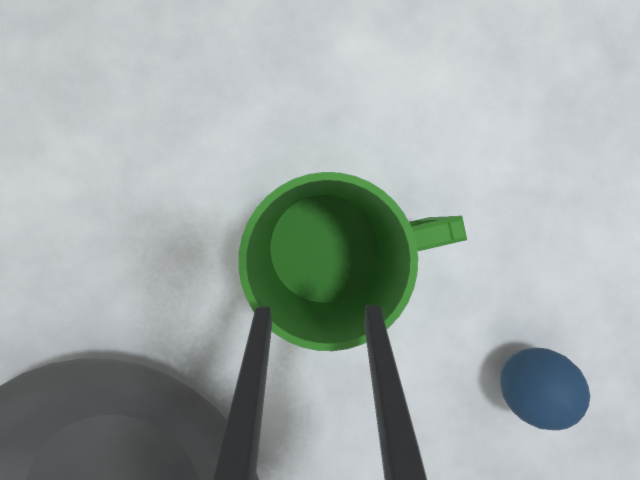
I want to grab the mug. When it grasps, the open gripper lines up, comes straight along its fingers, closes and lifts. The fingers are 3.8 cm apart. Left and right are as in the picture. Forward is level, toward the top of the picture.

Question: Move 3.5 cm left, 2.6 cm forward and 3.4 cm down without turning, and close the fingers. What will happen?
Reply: It's held firmly, and lifts cleanly.
